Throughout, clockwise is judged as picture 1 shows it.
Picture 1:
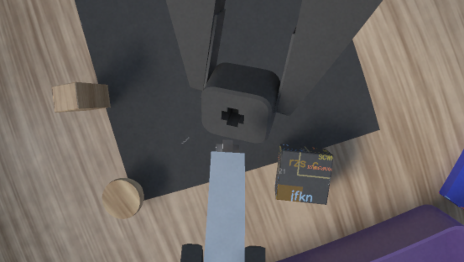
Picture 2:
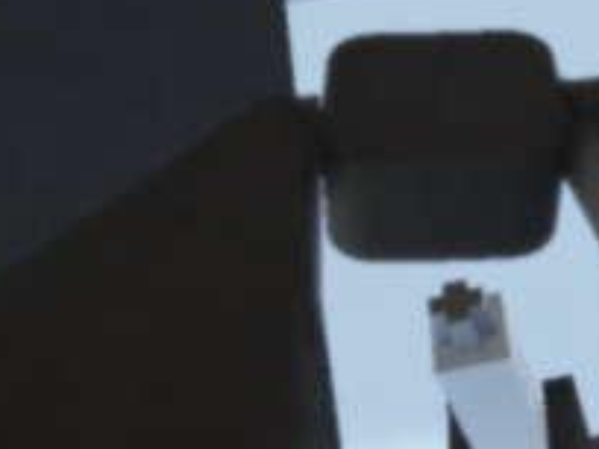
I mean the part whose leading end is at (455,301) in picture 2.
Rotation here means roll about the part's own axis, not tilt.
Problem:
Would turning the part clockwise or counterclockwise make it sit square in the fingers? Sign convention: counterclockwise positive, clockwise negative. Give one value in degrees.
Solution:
2.6
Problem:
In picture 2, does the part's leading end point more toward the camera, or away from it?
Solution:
toward
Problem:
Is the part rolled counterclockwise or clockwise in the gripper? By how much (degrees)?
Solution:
2.6 degrees clockwise
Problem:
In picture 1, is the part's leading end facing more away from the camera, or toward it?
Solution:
away
